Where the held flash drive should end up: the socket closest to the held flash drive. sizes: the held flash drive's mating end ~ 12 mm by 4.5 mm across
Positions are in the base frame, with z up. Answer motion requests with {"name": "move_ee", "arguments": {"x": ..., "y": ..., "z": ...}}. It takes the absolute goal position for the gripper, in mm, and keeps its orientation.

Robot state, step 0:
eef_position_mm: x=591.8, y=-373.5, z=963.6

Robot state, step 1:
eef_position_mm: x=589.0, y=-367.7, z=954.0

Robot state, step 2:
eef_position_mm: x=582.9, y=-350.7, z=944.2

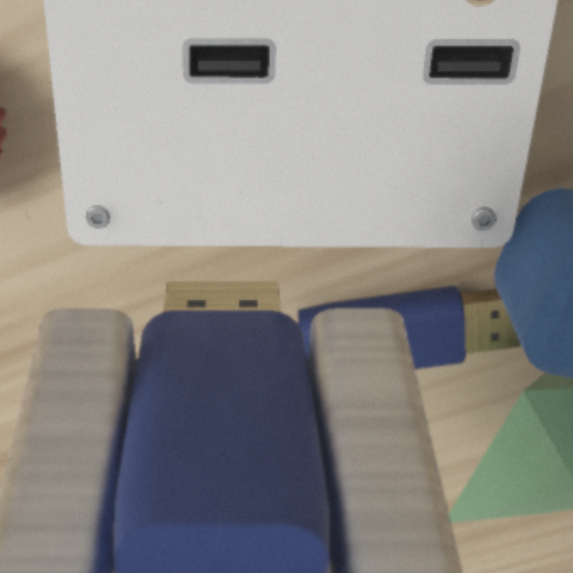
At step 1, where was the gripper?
x=589.0, y=-367.7, z=954.0

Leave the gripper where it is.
{"name": "move_ee", "arguments": {"x": 582.9, "y": -350.7, "z": 944.2}}
